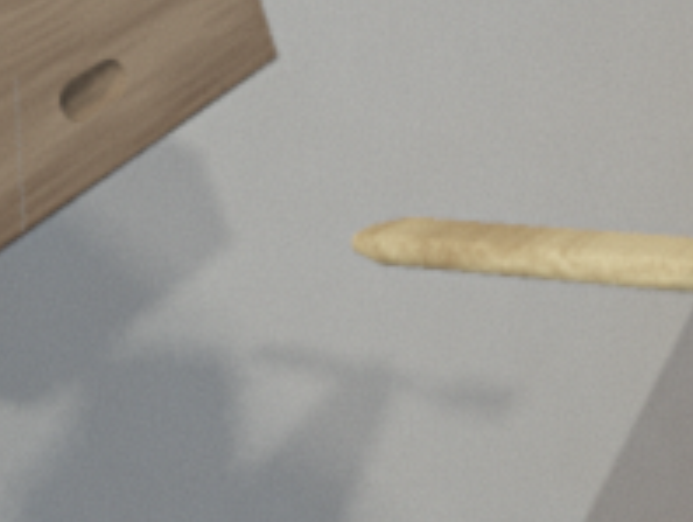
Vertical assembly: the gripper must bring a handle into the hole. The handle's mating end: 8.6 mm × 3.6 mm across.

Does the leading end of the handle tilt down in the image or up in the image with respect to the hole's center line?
Down
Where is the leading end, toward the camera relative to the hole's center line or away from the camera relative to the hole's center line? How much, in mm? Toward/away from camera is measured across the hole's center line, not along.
3.5 mm away
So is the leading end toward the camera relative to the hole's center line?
No
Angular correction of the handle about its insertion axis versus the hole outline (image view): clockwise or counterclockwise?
counterclockwise
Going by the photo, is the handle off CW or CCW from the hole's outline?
It's off 13.6° CW.
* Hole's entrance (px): (94, 90)
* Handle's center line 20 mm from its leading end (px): (527, 251)
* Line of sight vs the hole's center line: 44.3°
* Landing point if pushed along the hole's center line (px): (104, 203)
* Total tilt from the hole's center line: 2.9°
